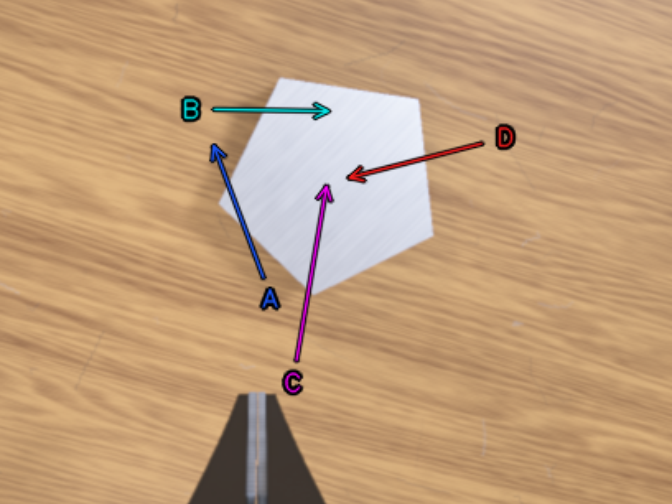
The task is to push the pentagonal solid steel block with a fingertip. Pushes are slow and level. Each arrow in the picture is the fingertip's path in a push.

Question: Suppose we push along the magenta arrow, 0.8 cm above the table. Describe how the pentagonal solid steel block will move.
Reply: It slides along with almost no turn.
